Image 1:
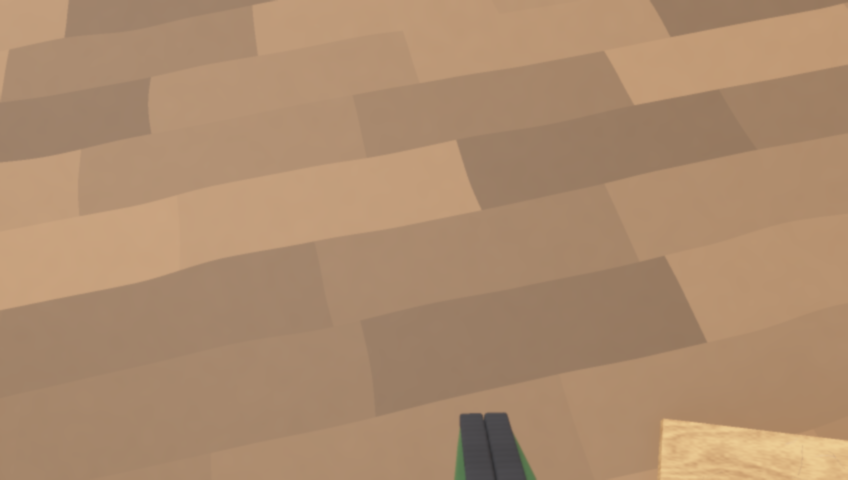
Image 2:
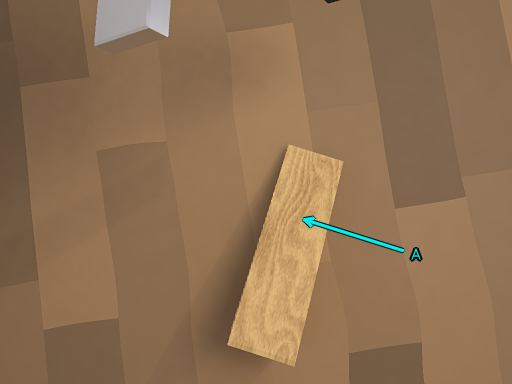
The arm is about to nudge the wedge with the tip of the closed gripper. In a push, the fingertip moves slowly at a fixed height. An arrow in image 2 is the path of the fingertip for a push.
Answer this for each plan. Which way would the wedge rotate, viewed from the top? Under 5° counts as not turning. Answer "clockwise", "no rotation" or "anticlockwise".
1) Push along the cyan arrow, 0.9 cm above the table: anticlockwise
